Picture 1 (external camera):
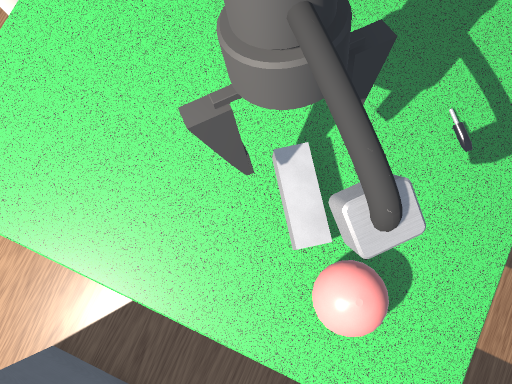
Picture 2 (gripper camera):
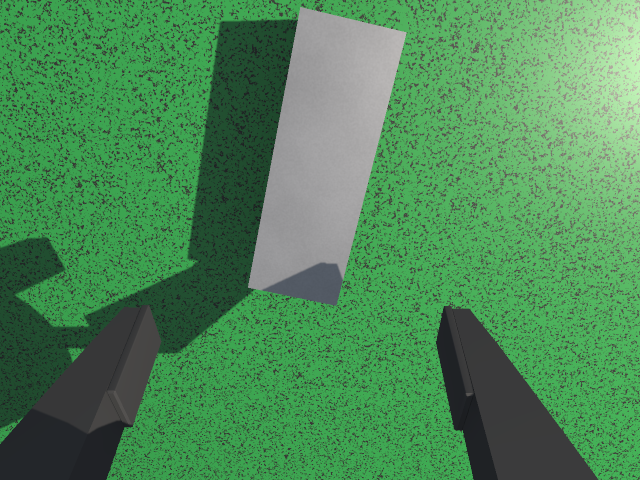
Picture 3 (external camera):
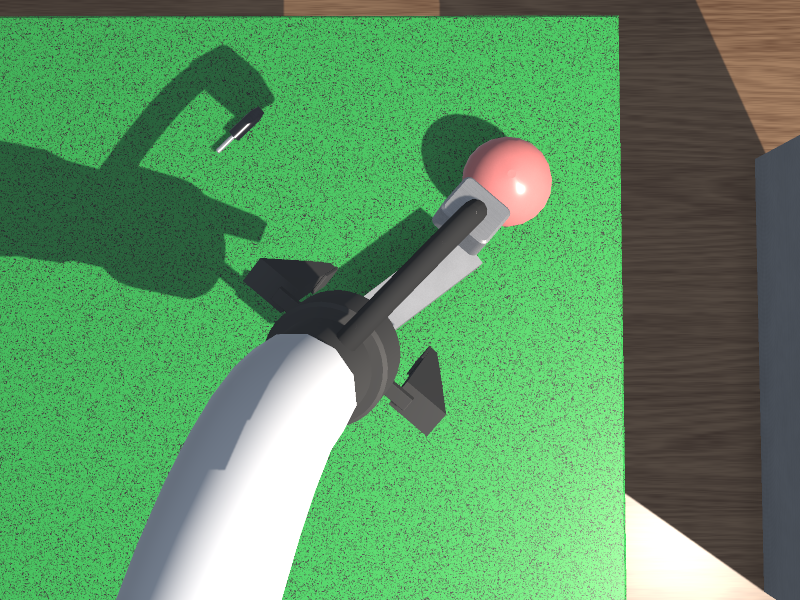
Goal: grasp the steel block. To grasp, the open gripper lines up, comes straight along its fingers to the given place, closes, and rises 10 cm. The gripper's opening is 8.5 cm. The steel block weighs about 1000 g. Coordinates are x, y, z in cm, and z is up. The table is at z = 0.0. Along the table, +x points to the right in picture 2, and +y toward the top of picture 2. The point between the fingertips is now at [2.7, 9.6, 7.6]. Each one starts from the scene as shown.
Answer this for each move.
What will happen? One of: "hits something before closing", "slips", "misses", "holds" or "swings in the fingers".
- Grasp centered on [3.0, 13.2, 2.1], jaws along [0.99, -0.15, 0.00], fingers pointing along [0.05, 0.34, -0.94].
holds
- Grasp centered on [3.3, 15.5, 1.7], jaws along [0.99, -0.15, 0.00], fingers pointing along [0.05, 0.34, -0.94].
holds
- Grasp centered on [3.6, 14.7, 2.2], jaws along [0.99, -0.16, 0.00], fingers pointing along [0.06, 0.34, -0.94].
holds
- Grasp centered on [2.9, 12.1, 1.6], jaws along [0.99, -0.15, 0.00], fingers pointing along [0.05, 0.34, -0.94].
holds
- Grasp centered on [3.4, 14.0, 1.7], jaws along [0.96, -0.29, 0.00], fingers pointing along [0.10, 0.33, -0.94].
holds
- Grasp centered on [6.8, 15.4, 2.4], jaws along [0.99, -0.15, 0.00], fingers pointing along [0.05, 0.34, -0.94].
hits something before closing
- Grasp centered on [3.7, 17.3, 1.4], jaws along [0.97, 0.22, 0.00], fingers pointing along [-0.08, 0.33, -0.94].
swings in the fingers
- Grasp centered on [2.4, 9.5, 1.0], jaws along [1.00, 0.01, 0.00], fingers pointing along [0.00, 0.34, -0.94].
swings in the fingers
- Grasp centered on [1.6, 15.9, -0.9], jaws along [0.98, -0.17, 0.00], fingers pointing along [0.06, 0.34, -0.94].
hits something before closing
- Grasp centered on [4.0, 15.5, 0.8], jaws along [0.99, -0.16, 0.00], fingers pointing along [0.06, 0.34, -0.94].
holds
